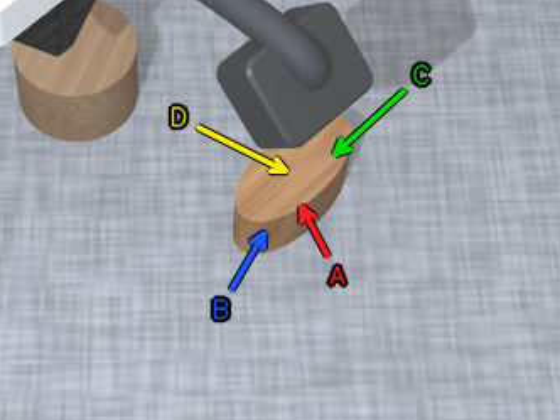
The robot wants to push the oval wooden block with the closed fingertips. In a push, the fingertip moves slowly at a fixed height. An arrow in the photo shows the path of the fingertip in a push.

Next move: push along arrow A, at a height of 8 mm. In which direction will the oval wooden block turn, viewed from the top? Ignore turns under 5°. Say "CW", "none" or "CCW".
none
